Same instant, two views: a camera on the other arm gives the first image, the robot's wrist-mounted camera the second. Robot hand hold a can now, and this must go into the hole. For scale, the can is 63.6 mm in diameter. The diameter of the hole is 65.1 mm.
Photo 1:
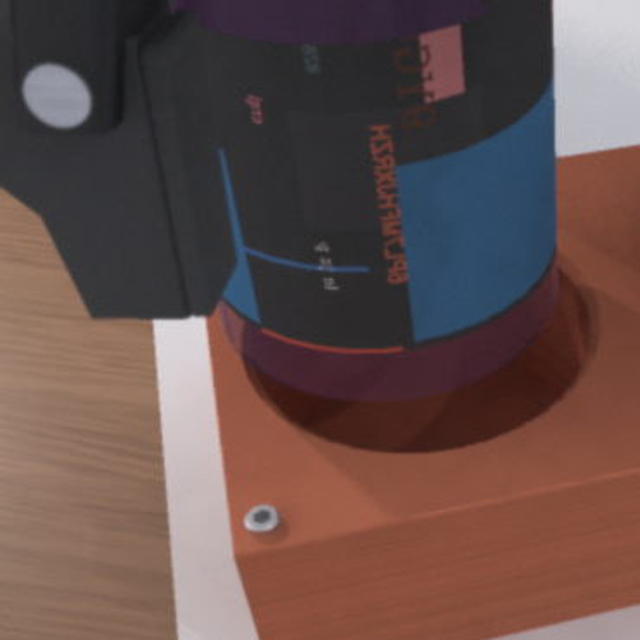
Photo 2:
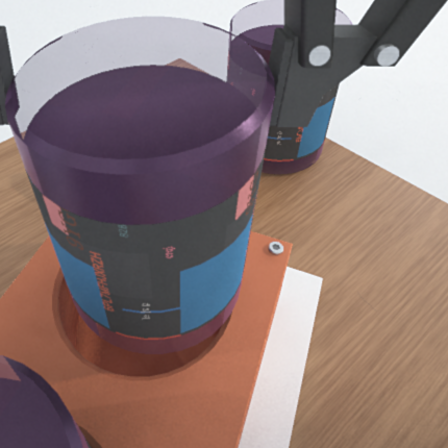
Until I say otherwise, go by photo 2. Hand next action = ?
Move the can 5.5 mm to the left and 2.1 mm nearer to the camera. Then push it straight in.
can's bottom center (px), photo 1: (392, 295)
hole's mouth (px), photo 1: (422, 323)
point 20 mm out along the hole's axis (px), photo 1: (412, 241)
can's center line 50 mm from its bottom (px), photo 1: (362, 58)
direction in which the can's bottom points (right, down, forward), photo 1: [-0.01, 0.72, 0.69]
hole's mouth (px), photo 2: (142, 284)
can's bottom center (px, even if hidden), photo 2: (155, 270)
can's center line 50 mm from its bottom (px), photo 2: (147, 178)
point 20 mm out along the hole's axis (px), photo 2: (137, 254)
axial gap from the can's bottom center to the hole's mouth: 5.2 mm
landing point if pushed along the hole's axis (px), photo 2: (155, 277)
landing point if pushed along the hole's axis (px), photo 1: (395, 316)
